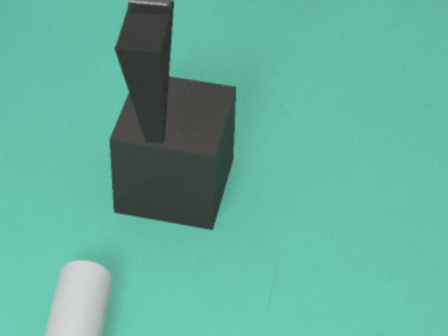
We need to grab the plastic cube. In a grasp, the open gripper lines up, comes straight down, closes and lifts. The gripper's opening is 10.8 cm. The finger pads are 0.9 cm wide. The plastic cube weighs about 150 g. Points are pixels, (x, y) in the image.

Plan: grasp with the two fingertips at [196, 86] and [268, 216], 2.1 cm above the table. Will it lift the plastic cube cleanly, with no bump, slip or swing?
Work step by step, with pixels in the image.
Way in: clear.
The fingers overlap it by 3.5 cm from their tips.
They meet a corner or a slope.
That's too steep for friction to hold.
Answer: No
